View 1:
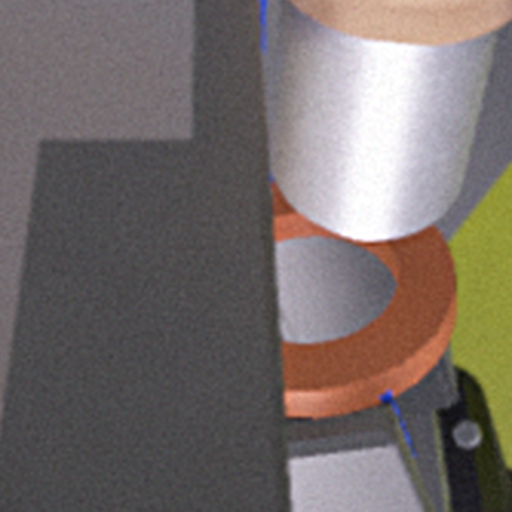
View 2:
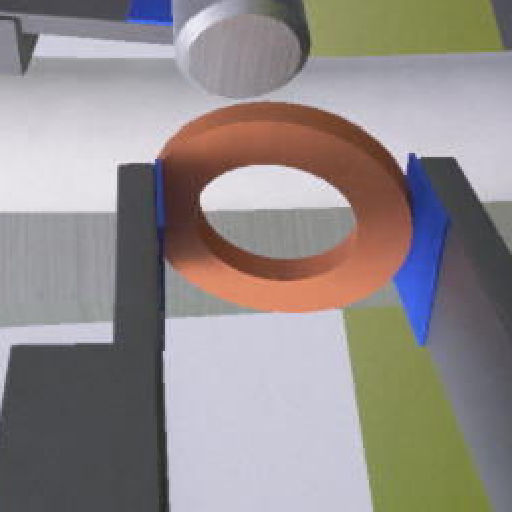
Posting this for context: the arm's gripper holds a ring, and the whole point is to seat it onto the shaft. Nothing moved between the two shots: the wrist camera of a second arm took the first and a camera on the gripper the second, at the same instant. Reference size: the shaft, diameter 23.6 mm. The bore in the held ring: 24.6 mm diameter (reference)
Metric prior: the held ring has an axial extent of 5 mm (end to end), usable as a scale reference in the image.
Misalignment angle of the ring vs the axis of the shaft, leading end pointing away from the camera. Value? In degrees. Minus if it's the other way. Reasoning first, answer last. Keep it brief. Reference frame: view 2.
Leading end at (277, 204)
10 mm back along its center line: (269, 250)
If it were straight, that would be at (284, 256)
The difference has a component of 6.3 px towards the camera
At about 3.93 px/mm, that's 6.3 / 3.93 = 1.6 mm
Its back end leans asin(1.6 / 10) = 9° that way, so its leading end points away from the camera
Answer: +9
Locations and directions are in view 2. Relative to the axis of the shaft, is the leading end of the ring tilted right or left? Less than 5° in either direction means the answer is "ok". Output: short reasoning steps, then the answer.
Leading end at (277, 204)
10 mm back along its center line: (269, 250)
If it were straight, that would be at (284, 256)
The difference has a component of 14.0 px left
At about 6.86 px/mm, that's 14.0 / 6.86 = 2.0 mm
Its back end leans asin(2.0 / 10) = 12° that way, so its leading end points right
Answer: right
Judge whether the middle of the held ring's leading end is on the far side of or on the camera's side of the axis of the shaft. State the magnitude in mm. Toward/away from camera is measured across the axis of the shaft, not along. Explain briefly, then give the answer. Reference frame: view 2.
View 2: leading end at (277, 204), shaft at (243, 58)
View 1: leading end at (308, 273), shaft at (364, 165)
Let g be the gap along the axis, d the offset away from view 2's camera, and s the offset to the right in view 2
s ≈ 2.1 mm
In view 2 it looks 23.1 mm out along the axis: 0.67 g + 0.74 d - 0.01 s = 23.1
In view 1 it looks -5.3 mm across the axis (right is positive): -1.0 d - 0.04 s = -5.3
Solving: g = 28.7 mm, d = 5.2 mm
Answer: 5.2 mm to the far side
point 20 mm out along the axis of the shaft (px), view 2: (255, 143)
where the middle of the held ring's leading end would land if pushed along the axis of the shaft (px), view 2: (258, 78)
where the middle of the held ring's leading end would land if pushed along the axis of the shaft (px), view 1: (323, 145)
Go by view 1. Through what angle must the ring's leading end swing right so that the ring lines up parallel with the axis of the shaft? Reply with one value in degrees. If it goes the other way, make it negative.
+9
